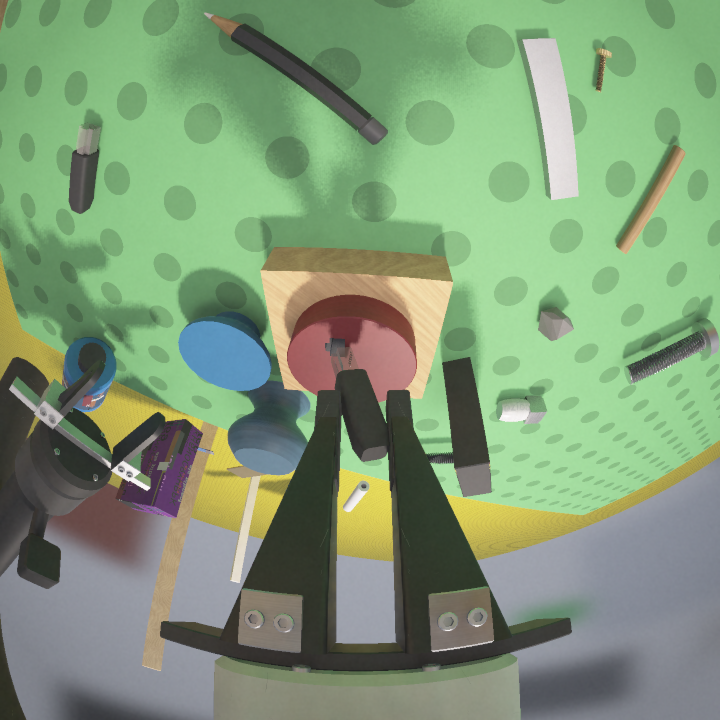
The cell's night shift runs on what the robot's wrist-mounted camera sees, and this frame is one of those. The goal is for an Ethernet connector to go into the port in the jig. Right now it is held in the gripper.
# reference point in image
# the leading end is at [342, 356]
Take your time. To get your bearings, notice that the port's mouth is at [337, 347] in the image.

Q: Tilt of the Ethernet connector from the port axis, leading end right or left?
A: Left
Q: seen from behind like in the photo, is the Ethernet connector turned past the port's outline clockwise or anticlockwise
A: clockwise
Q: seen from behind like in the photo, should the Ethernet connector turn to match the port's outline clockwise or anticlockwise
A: anticlockwise
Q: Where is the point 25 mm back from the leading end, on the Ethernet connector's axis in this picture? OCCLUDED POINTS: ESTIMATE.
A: [355, 396]
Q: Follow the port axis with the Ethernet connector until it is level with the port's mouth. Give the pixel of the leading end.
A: [343, 351]
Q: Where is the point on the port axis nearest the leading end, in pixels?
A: [336, 352]
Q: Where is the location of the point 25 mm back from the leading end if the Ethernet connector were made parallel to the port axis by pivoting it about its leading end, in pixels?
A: [336, 398]
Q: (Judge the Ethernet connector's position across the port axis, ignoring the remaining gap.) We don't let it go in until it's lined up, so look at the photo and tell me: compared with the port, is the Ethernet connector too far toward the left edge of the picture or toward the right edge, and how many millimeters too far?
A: Toward the right edge, 3.0 mm
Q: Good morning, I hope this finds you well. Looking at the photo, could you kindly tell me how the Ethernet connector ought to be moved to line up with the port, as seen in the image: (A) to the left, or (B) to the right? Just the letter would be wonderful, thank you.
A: A
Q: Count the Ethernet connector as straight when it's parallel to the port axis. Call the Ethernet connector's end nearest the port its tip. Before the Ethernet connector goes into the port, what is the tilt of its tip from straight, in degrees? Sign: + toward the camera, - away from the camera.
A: -4°
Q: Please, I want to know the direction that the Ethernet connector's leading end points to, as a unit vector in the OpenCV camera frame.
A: [-0.28, -0.69, 0.67]
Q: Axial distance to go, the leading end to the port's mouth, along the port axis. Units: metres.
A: 0.0029 m
